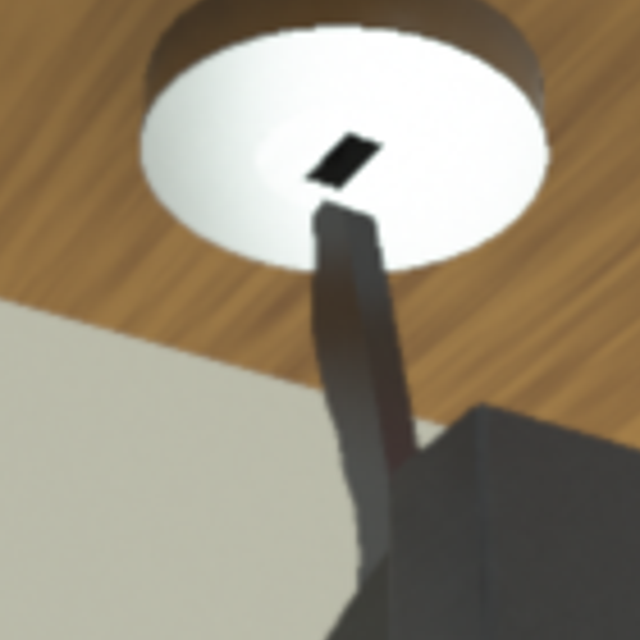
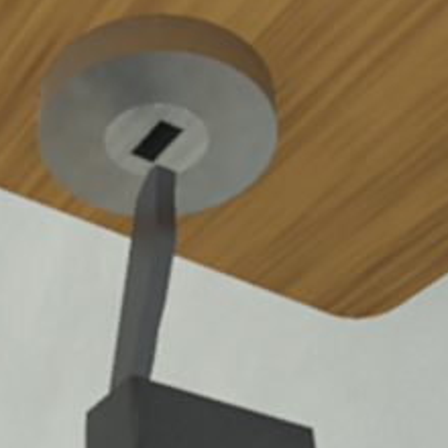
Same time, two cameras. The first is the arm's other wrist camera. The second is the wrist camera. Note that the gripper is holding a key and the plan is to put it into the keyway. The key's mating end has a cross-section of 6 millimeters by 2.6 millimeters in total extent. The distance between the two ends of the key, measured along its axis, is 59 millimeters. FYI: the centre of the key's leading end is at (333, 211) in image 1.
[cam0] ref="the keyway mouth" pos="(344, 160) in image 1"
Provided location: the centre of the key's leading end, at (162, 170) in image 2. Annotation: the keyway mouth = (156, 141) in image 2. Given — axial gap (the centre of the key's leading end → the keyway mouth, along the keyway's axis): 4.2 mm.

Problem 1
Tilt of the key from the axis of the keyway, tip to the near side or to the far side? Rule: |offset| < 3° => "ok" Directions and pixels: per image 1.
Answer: Far side
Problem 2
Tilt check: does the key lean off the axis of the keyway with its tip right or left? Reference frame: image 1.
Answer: Left
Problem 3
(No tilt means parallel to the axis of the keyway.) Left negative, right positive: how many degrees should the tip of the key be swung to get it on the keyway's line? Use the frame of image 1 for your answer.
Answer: 7°
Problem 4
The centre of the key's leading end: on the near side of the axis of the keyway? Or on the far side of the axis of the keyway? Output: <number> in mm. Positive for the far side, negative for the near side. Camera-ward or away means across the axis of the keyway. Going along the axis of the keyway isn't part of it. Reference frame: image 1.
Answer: 0.0
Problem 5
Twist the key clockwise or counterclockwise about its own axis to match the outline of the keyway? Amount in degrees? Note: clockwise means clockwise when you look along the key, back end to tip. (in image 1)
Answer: Clockwise, 1°
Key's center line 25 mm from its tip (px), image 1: (378, 486)
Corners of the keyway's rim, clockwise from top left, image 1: (346, 127), (389, 142), (341, 192), (300, 178)
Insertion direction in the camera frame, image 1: [-0.01, -0.88, 0.48]
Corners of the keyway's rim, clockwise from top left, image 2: (160, 118), (184, 129), (152, 163), (129, 153)
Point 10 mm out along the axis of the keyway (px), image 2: (157, 209)
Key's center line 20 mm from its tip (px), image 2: (140, 335)
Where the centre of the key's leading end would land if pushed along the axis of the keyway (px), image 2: (162, 142)
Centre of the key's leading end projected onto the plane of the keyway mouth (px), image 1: (334, 160)
